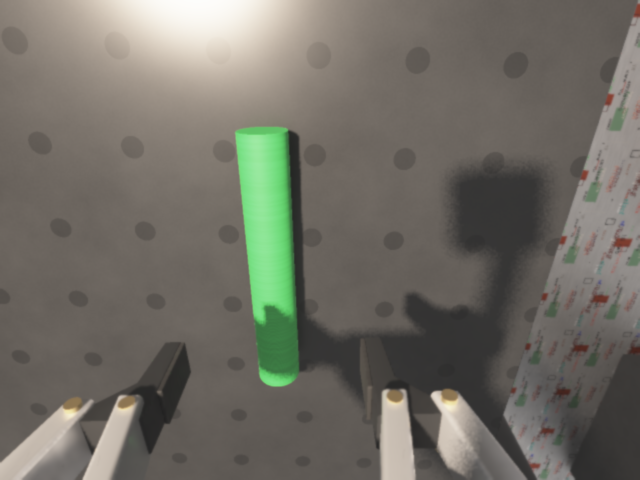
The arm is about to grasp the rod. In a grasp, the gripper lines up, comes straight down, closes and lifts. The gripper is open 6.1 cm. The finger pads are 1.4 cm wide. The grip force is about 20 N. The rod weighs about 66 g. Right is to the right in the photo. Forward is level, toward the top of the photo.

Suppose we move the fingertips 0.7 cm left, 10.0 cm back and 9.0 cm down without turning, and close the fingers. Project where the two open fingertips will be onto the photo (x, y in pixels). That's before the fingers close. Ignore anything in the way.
(239, 382) and (330, 380)

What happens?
The fingers miss it, and close on air.
